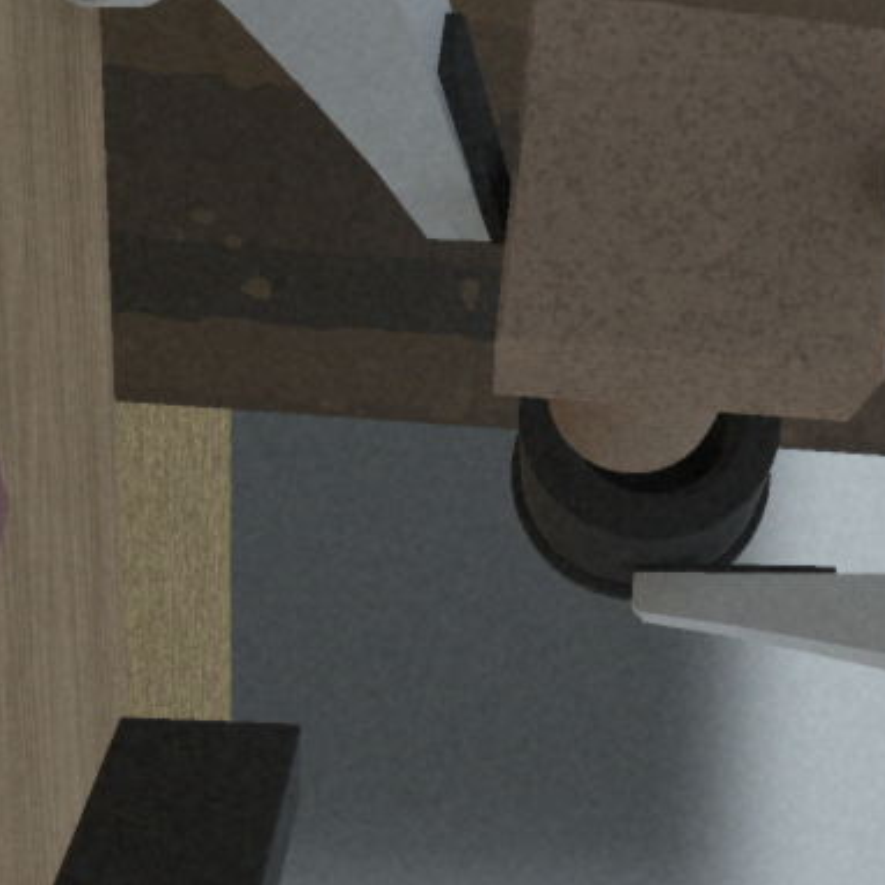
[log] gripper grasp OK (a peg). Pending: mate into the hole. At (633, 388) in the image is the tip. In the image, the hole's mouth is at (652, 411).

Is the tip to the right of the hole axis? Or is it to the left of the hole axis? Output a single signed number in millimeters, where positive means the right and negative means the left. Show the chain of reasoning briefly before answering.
Tip at (633, 388), hole at (652, 411)
Gap along the axis ≈ 17.6 mm
Pushed straight in, it lands at (627, 435)
Its miss has a component of 21.3 px to the left
Scale that way ≈ 7.2 px/mm
Offset = 21.3 / 7.2 = 3.0 mm
=> -3.0

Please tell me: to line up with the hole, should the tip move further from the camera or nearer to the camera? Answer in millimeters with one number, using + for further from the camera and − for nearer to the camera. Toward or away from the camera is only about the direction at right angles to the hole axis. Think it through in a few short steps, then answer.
Tip at (633, 388), hole at (652, 411)
Gap along the axis ≈ 17.6 mm
Pushed straight in, it lands at (627, 435)
Its miss has a component of 27.0 px nearer to the camera
Scale that way ≈ 6.77 px/mm
Offset = 27.0 / 6.77 = 4.0 mm
=> 4.0

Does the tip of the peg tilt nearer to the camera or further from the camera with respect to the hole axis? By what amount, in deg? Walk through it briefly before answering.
Tip at (633, 388)
50 mm back along its center line: (676, 263)
If it were straight, that would be at (659, 206)
The difference has a component of 52.2 px nearer to the camera
At about 8.83 px/mm, that's 52.2 / 8.83 = 5.9 mm
Its tail end leans asin(5.9 / 50) = 7° that way, so its tip points further from the camera
=> Further, 7°

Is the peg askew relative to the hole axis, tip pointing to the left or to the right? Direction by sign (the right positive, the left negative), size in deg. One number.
-3
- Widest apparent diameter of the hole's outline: 163 px
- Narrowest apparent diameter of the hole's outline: 152 px
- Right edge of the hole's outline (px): (733, 423)
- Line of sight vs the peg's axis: 15°
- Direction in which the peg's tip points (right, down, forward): [-0.19, 0.34, 0.92]
